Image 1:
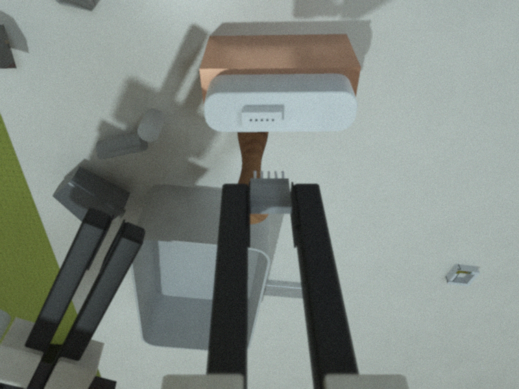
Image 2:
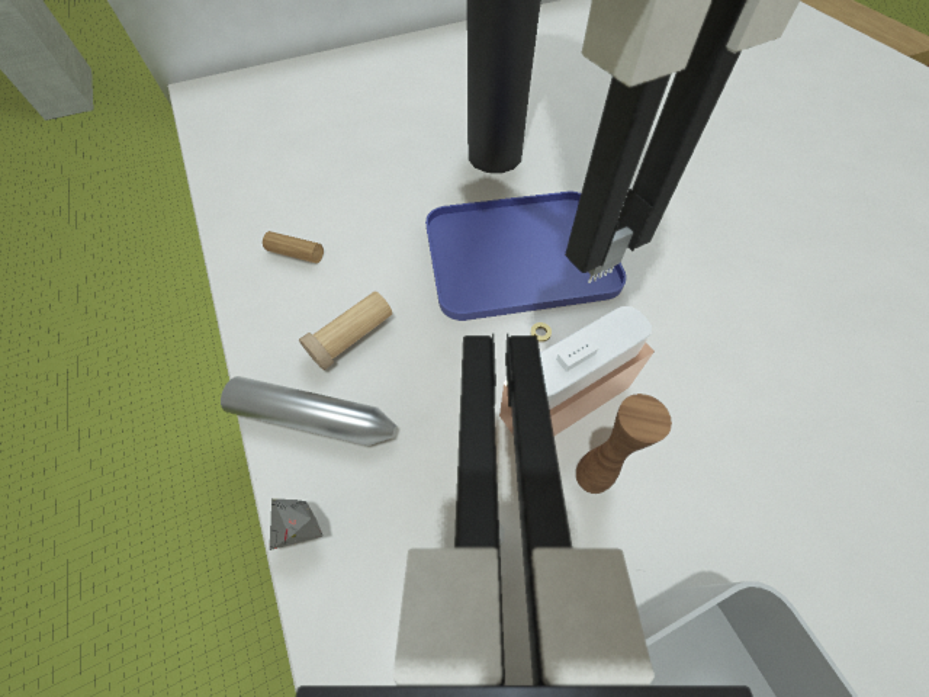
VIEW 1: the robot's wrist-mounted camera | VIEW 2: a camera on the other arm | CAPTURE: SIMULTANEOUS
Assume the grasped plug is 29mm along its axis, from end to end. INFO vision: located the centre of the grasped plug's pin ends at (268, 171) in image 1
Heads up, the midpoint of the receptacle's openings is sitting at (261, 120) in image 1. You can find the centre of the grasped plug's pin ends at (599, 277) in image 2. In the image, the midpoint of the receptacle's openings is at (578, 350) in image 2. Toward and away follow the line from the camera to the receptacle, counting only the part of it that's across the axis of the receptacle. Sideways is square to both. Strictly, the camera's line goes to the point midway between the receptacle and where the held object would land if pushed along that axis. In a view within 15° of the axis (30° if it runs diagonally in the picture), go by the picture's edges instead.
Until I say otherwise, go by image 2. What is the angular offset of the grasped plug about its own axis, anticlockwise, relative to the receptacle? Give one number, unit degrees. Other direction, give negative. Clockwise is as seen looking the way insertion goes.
-1
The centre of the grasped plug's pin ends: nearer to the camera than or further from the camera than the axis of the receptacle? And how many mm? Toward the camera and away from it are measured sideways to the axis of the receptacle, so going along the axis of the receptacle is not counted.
further, 7 mm
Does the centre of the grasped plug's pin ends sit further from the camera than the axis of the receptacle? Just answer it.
yes
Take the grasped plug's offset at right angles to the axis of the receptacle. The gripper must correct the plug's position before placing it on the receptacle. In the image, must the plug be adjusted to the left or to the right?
To the right
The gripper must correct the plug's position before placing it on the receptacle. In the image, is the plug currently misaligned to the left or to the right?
To the left
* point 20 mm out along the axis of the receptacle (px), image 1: (261, 137)
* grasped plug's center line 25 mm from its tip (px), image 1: (270, 205)
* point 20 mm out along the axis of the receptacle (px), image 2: (585, 333)
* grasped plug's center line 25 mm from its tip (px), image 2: (613, 241)
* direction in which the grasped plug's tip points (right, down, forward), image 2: [-0.02, 0.55, 0.84]
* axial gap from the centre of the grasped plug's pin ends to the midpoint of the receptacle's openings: 62 mm
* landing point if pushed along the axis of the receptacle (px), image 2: (576, 339)
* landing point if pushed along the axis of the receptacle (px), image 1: (268, 110)
